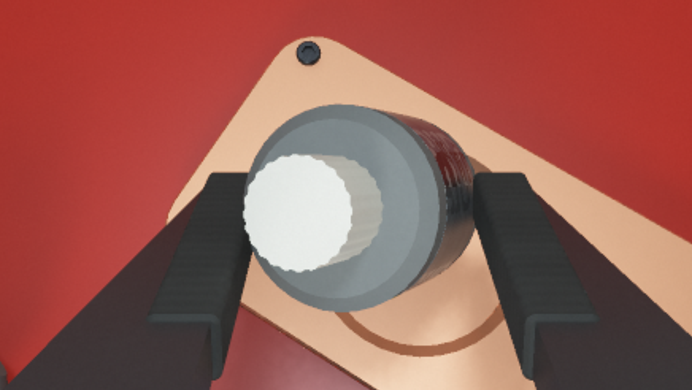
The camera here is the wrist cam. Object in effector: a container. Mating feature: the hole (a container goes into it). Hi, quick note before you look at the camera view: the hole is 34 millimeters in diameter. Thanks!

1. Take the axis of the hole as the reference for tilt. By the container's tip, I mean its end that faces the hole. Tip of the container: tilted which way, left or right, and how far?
18° to the right
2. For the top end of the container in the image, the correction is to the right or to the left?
right
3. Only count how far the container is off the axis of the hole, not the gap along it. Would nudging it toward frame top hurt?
Yes
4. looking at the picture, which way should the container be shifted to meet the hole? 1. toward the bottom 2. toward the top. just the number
1
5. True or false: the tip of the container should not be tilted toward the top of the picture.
True
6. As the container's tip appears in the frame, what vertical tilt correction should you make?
Tip tilted down
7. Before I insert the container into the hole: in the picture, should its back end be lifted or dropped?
Lifted
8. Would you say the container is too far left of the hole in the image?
Yes
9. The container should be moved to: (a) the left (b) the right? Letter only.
b
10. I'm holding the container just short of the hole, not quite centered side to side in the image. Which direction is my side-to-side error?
Leftward.
